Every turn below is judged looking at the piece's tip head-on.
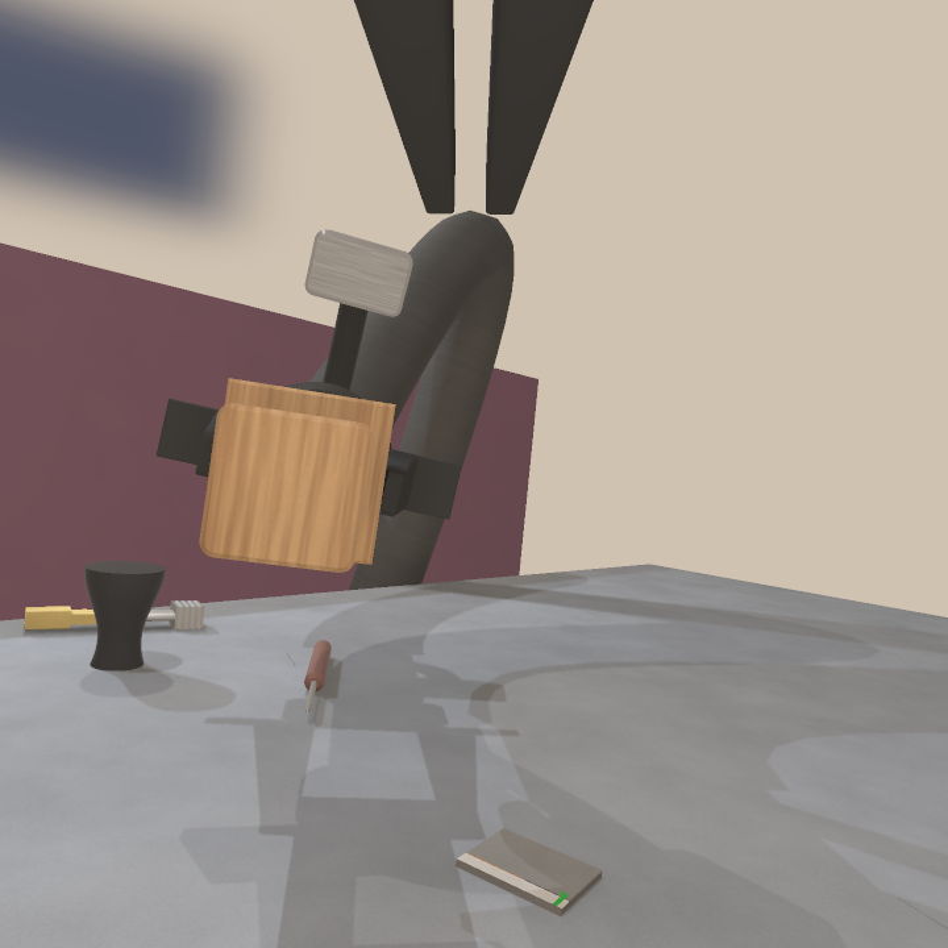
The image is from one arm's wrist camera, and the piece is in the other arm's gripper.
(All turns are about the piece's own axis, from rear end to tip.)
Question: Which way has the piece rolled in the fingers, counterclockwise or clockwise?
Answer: counterclockwise
